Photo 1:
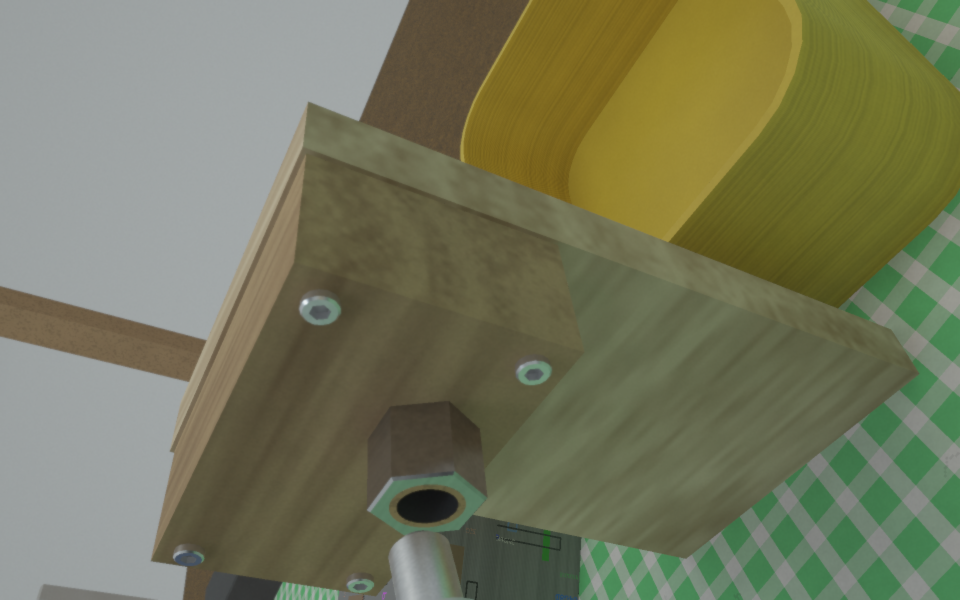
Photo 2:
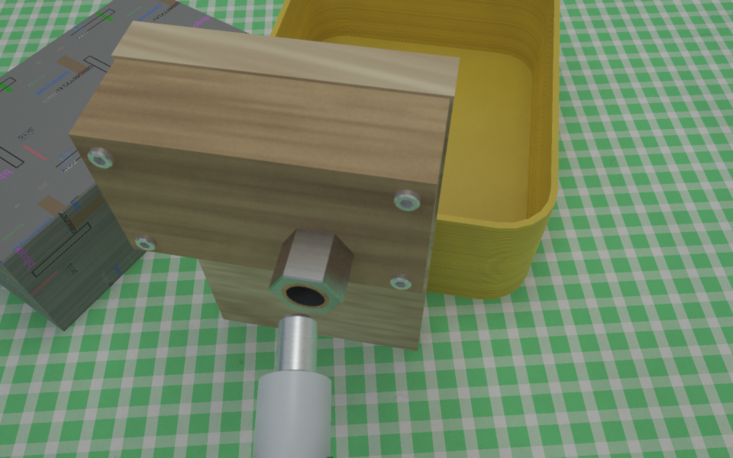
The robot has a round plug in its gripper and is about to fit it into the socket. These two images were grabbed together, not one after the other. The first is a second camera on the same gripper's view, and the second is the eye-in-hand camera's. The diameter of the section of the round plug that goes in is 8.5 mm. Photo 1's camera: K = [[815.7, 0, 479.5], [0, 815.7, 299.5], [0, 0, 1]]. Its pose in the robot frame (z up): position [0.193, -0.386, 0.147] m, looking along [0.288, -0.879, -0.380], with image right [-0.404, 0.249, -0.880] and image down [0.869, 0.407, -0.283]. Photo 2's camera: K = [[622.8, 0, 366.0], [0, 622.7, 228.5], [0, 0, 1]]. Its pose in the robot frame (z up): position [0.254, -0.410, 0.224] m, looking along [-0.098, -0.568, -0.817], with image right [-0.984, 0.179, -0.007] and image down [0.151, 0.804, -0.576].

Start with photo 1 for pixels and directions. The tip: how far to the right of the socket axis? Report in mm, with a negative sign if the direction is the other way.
-1.6

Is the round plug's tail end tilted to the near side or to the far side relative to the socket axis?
Near side

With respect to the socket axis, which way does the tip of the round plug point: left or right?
Left

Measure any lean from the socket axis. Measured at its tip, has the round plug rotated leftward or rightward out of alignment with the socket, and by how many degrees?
Leftward, 8°

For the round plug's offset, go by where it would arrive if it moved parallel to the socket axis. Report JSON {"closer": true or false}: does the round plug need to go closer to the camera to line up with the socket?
{"closer": false}

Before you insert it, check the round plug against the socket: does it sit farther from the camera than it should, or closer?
Closer
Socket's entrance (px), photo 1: (427, 506)
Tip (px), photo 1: (417, 544)
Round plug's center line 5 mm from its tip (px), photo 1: (424, 575)
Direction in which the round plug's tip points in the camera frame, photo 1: [-0.24, -0.57, 0.79]
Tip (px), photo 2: (298, 318)
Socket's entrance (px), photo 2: (305, 296)
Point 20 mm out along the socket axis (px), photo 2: (282, 380)
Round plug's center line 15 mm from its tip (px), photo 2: (295, 386)
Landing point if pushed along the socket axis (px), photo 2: (305, 292)
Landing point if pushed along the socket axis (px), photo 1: (416, 503)
